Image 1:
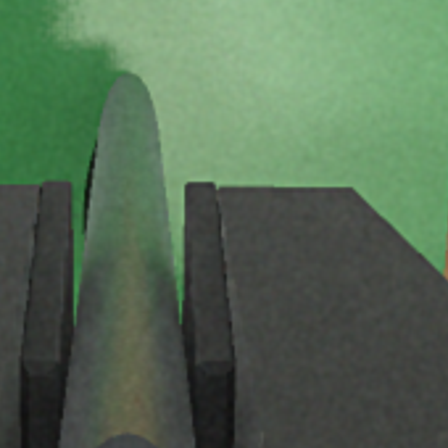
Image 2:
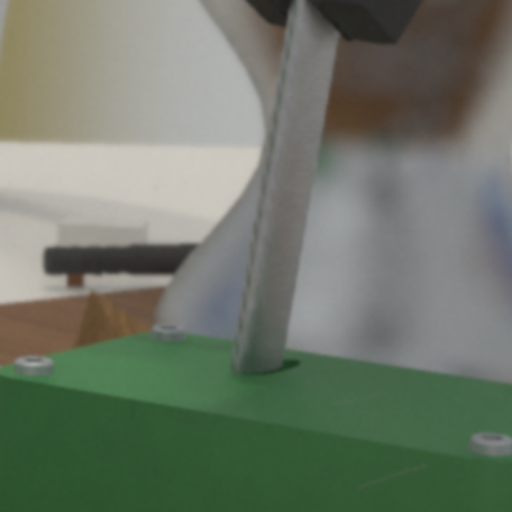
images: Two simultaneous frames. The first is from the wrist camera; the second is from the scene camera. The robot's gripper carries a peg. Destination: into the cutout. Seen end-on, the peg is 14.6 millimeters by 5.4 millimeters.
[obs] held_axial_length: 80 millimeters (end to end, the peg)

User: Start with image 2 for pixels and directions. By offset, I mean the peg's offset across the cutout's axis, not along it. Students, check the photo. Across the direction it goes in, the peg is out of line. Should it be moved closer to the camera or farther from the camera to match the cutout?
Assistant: Farther
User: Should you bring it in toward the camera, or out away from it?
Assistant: Out away from it
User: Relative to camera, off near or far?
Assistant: Near
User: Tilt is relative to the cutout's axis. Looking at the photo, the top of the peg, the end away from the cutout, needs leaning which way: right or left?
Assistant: left
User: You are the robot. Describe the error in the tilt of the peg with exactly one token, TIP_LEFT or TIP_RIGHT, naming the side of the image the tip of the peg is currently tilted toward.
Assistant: TIP_LEFT
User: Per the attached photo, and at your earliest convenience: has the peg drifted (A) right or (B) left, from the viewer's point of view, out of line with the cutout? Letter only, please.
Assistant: B
